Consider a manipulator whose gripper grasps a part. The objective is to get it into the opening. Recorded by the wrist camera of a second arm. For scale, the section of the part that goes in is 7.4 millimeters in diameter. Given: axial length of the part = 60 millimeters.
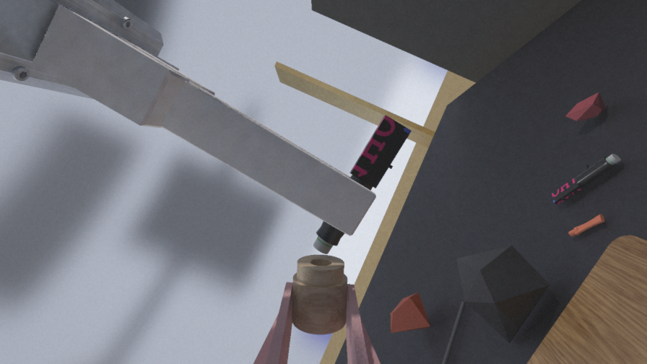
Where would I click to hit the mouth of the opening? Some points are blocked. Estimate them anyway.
(320, 261)
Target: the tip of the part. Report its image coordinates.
(320, 249)
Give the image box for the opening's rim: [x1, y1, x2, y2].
[310, 258, 331, 265]
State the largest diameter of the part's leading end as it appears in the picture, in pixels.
18
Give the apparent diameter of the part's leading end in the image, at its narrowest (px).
5
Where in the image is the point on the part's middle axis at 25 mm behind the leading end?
(351, 198)
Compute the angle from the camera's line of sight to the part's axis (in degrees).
74
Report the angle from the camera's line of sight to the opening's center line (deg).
71
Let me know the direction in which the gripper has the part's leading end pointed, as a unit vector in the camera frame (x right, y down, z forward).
[-0.51, 0.85, 0.11]
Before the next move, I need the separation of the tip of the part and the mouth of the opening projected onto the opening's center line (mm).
2.9
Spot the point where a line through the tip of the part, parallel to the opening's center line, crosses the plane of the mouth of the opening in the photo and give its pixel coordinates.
(320, 256)
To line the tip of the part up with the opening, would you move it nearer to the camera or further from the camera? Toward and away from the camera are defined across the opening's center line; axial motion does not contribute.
Nearer
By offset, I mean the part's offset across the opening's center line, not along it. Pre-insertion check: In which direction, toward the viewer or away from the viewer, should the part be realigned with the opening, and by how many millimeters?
Toward the viewer, 7.4 mm
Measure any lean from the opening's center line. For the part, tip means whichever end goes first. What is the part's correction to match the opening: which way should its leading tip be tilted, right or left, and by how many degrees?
Right, 29 degrees
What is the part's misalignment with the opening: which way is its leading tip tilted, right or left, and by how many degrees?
Left, 29 degrees
